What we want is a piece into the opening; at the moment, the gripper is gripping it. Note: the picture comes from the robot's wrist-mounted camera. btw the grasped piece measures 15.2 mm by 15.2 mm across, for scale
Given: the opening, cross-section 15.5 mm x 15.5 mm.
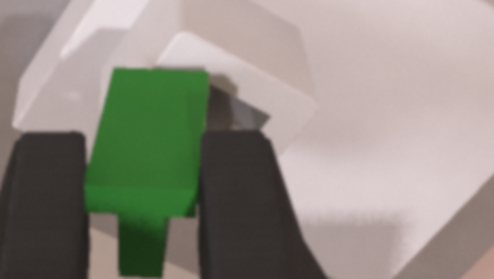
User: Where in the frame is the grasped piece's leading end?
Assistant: [160, 110]

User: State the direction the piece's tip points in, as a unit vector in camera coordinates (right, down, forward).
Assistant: [0.05, -0.51, 0.86]

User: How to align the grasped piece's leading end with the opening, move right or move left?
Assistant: right

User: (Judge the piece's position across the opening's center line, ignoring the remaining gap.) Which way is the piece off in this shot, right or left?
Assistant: It's off to the left.

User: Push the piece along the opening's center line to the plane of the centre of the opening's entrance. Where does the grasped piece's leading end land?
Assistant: [160, 102]

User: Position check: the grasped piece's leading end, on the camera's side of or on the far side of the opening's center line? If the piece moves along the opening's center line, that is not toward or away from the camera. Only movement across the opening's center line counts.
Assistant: camera's side

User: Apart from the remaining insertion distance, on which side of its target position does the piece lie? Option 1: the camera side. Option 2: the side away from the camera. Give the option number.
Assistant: 1

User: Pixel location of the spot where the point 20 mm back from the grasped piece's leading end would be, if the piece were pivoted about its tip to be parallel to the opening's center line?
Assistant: [163, 185]

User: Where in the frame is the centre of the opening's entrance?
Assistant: [207, 129]

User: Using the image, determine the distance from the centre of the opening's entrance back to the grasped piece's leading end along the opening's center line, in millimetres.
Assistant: 3

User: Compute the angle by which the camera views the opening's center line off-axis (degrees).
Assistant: 35

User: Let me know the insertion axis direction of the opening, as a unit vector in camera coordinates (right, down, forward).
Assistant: [-0.05, -0.57, 0.82]

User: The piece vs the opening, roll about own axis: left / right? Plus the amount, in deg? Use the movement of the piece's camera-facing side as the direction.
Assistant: 31° left

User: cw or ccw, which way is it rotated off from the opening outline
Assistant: ccw

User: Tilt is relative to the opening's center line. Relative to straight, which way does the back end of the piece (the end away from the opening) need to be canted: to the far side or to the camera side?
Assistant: Far side

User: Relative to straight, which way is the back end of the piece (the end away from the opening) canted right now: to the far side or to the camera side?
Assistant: Camera side

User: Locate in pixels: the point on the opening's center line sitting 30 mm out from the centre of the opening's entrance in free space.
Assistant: [218, 246]
